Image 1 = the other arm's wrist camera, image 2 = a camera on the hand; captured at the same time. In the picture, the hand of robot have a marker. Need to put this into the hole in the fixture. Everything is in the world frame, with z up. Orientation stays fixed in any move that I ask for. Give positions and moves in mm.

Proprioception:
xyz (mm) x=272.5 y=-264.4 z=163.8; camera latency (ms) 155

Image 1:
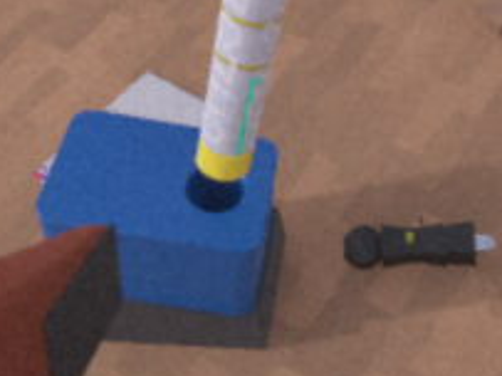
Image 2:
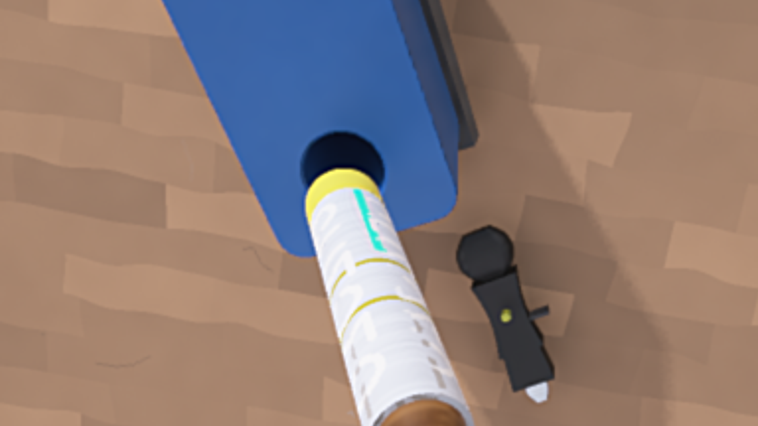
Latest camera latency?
155 ms
